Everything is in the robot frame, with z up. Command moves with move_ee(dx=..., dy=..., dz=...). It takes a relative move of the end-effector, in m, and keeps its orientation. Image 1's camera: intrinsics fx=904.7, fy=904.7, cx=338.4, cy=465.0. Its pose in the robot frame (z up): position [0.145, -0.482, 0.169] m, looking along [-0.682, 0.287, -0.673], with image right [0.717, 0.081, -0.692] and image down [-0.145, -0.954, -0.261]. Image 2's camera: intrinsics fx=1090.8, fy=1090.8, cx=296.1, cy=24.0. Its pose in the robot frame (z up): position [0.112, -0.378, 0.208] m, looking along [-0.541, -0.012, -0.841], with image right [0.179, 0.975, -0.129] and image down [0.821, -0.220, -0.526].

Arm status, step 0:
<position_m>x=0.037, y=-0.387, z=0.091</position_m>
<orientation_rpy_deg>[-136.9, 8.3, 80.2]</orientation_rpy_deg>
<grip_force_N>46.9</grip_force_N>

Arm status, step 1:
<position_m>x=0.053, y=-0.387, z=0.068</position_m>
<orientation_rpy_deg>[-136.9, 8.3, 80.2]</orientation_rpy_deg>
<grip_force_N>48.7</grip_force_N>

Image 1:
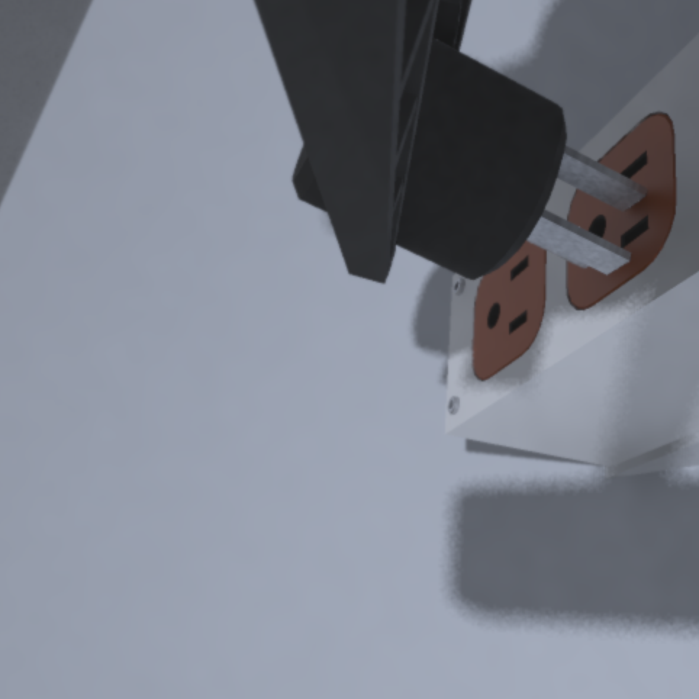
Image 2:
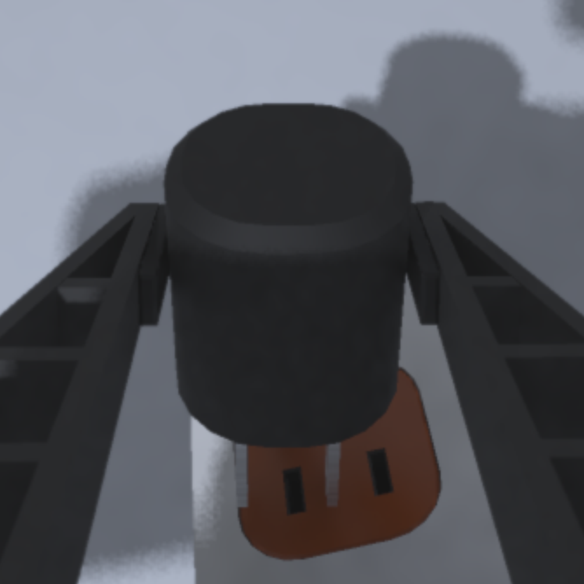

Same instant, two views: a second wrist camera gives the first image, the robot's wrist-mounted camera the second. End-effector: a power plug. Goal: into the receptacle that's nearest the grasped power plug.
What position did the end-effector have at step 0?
x=0.037, y=-0.387, z=0.091

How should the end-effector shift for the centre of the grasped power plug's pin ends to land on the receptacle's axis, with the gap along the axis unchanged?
move_ee(dx=-0.001, dy=0.007, dz=0.000)

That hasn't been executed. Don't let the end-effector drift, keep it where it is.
move_ee(dx=0.000, dy=0.000, dz=0.000)
